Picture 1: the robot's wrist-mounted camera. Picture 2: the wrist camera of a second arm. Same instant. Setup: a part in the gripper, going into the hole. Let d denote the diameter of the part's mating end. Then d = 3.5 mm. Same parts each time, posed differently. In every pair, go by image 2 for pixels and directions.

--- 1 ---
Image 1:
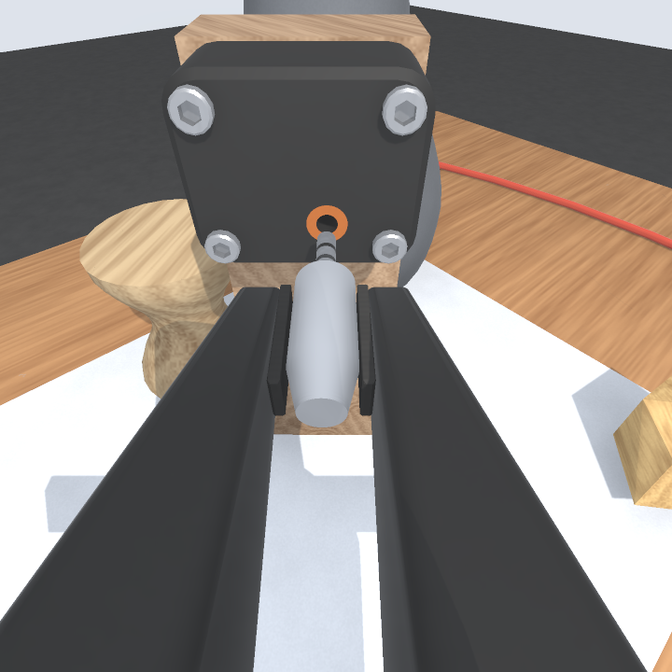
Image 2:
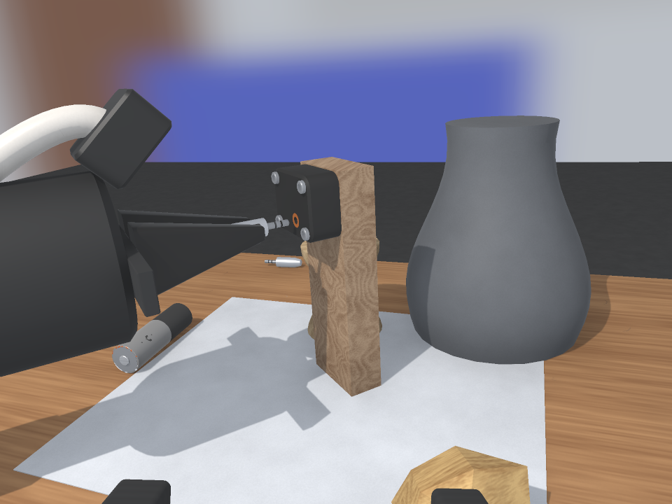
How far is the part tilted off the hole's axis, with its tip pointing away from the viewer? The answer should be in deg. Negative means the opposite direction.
0
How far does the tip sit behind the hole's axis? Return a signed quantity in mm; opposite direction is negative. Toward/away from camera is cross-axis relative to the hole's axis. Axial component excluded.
0.1
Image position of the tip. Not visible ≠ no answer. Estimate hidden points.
(288, 222)
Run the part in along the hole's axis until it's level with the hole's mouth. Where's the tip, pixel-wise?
(295, 220)
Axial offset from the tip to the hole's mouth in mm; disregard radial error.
4.5 mm

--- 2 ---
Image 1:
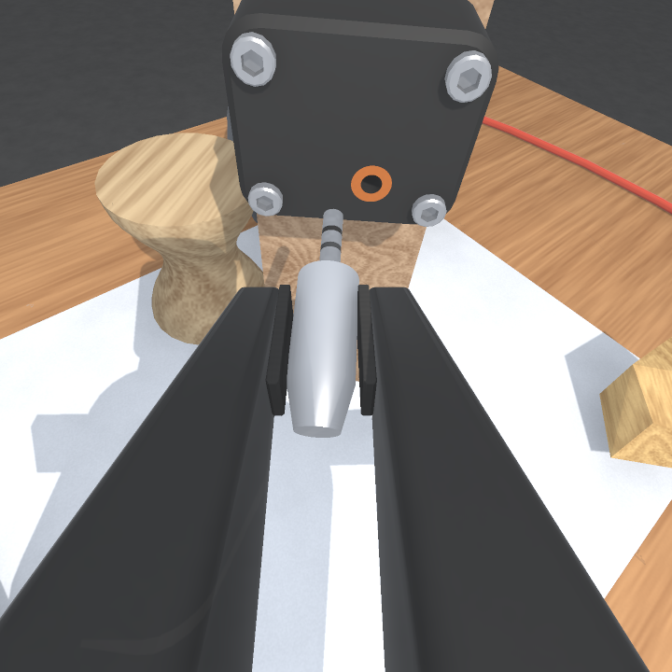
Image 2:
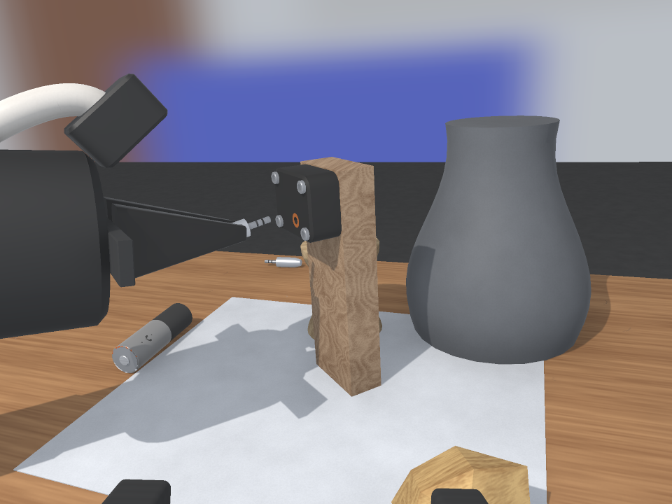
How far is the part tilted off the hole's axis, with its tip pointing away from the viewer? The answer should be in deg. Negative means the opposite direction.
-4
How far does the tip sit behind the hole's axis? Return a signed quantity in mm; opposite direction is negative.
6.5
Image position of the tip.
(270, 218)
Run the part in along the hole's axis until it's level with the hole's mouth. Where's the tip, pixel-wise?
(289, 214)
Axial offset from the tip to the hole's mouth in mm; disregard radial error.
12.1 mm

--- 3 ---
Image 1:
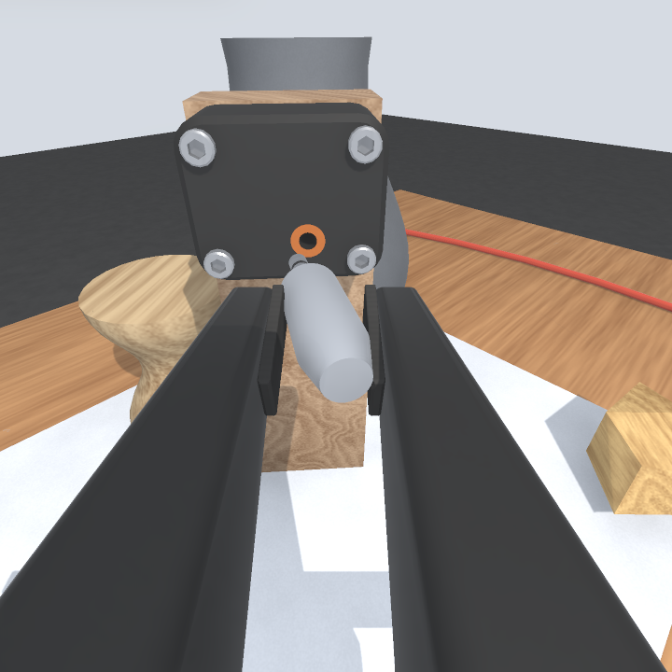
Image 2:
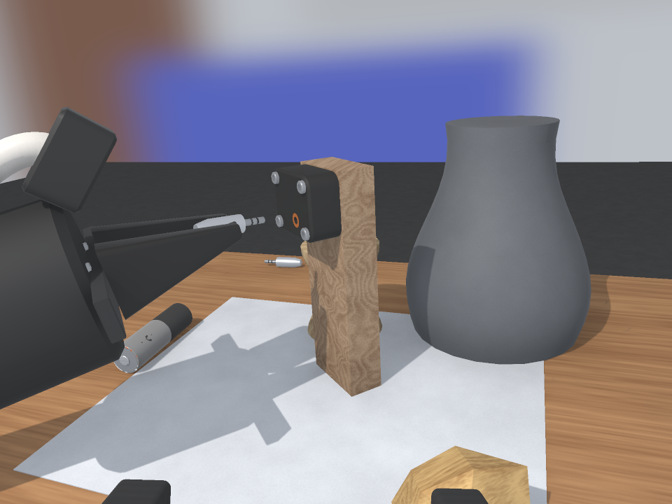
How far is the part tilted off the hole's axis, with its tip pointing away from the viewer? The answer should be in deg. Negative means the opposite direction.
10
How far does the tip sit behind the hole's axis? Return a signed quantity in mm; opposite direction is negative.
1.0
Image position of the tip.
(264, 219)
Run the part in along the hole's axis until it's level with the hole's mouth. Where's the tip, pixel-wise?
(293, 213)
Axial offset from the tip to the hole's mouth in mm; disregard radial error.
17.7 mm

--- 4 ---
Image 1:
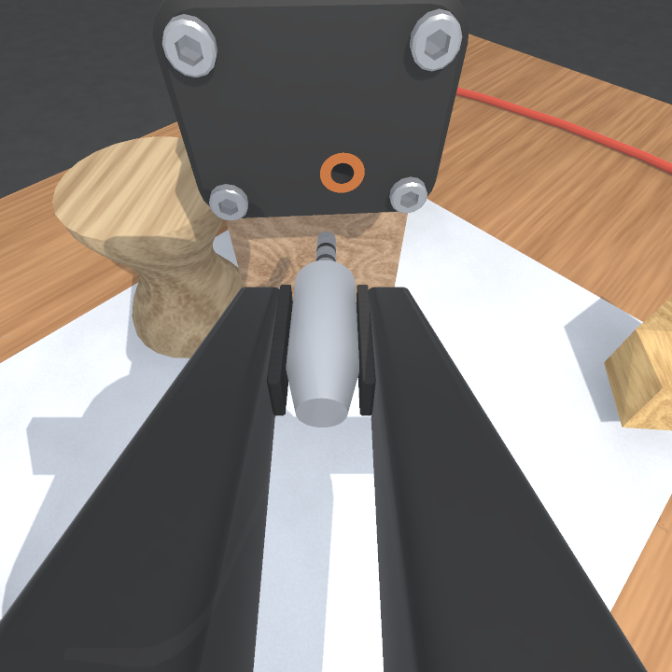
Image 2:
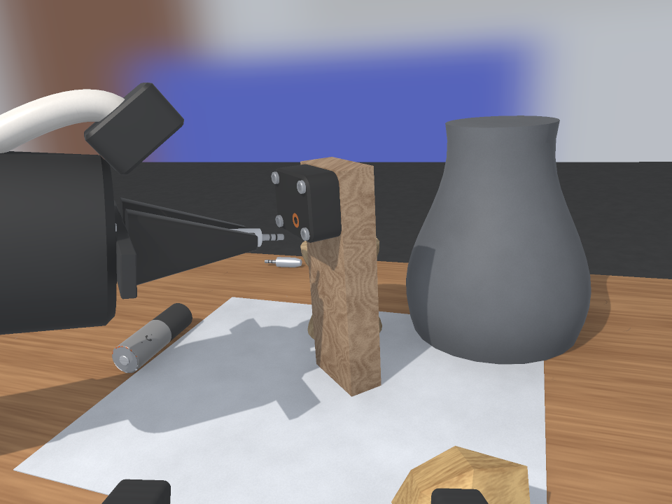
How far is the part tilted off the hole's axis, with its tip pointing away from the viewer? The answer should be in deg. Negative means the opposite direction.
-1
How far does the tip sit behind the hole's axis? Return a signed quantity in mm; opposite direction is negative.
5.9
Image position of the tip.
(283, 237)
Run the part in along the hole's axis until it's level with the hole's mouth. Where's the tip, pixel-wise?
(294, 234)
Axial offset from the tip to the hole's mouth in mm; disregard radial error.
6.7 mm

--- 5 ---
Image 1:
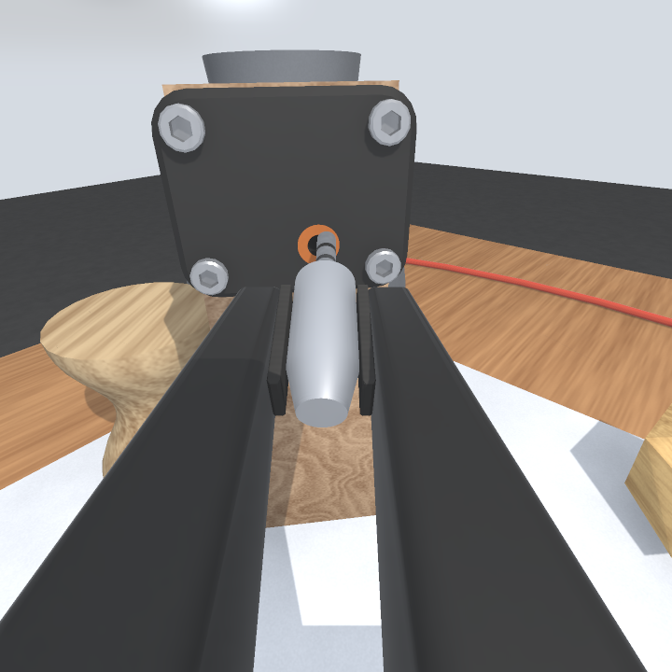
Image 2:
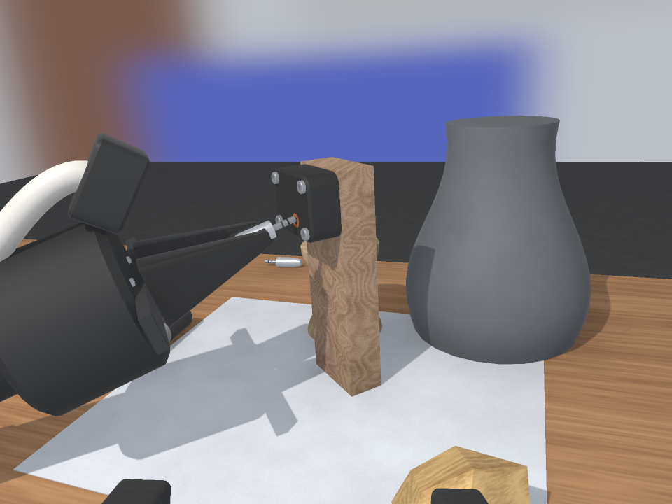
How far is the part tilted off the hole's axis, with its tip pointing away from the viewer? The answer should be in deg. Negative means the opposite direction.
-11
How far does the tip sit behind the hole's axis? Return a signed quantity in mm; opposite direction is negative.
-1.9
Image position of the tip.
(295, 218)
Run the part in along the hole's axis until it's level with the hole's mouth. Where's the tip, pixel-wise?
(296, 218)
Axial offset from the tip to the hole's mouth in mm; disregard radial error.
0.8 mm

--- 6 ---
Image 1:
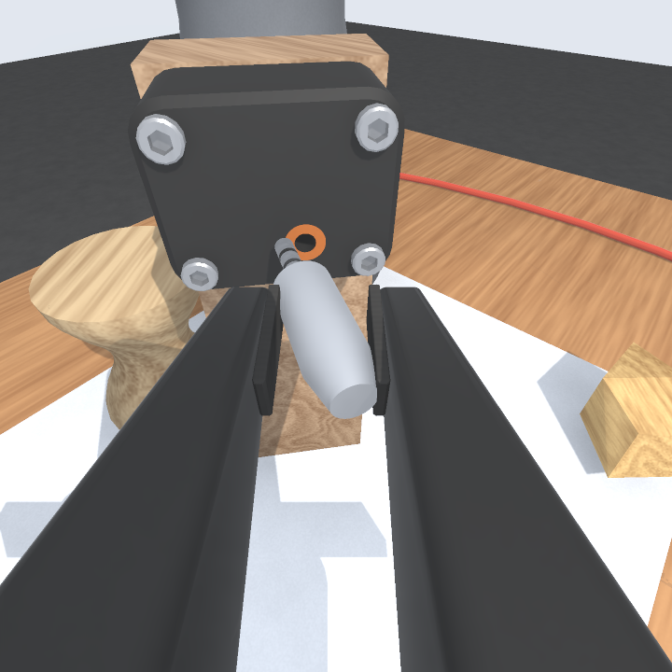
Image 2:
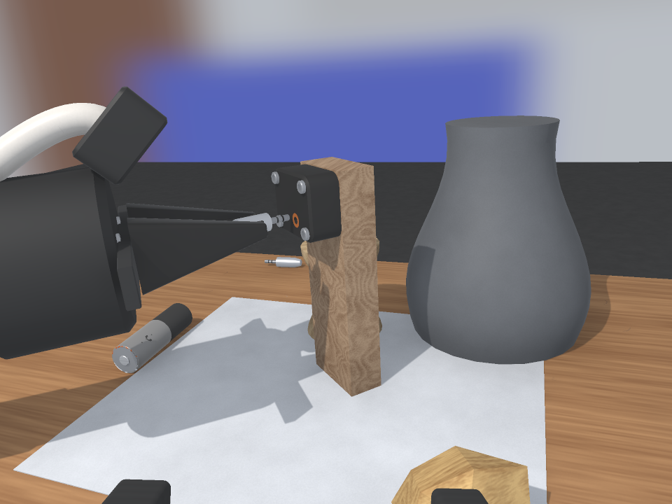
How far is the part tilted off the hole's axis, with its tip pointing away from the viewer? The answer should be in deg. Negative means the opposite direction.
10
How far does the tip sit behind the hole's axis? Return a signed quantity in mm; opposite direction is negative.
3.8
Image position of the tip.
(288, 217)
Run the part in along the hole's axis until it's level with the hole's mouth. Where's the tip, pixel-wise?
(292, 216)
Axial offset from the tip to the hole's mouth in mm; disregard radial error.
2.2 mm
